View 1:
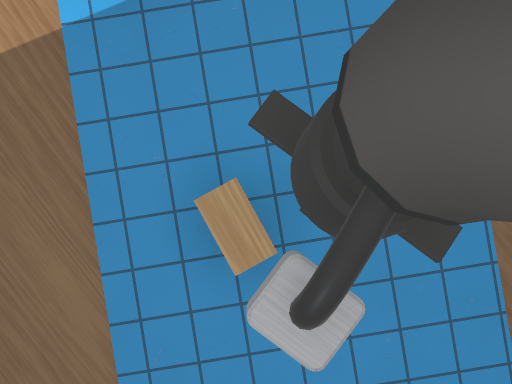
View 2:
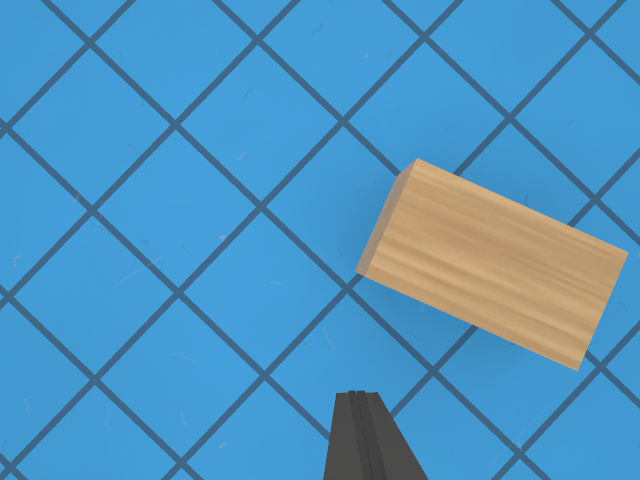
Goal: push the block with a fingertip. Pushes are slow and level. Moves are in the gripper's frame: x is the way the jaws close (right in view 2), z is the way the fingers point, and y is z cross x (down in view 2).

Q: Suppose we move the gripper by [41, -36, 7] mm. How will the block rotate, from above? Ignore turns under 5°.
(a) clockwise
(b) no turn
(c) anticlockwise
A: c
